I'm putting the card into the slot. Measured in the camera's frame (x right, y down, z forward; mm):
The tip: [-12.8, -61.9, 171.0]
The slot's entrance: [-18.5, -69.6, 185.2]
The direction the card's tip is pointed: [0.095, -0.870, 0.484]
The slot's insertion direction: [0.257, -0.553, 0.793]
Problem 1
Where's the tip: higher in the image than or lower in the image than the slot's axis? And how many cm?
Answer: higher, 0.2 cm
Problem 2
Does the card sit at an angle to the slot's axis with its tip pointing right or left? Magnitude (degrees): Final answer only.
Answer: left, 8°
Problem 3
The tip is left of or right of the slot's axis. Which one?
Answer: right
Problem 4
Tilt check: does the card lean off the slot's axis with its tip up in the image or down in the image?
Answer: up
